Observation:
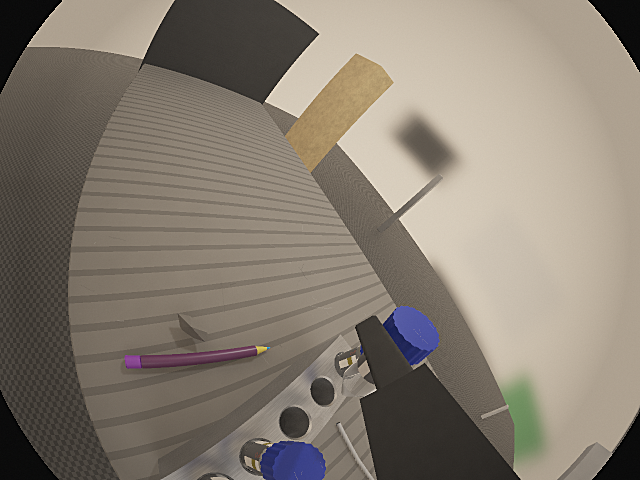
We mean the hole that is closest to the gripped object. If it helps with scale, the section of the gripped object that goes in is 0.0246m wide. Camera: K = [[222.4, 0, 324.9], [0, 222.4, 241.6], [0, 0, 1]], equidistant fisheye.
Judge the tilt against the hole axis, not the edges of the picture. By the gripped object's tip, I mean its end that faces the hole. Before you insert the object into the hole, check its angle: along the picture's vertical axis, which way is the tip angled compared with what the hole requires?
Down

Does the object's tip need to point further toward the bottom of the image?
No

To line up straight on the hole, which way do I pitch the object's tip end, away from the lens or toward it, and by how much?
Toward the lens, 12°

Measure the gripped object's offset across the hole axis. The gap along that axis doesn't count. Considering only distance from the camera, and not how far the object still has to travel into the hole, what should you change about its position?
Move it farther from the camera

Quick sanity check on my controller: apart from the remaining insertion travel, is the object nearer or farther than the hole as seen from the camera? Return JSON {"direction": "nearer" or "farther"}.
{"direction": "nearer"}

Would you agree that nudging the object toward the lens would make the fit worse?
Yes

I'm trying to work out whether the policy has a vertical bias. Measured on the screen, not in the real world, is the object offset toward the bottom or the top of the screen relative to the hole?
Bottom

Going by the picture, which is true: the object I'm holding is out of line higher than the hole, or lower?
lower

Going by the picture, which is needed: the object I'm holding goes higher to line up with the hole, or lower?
higher
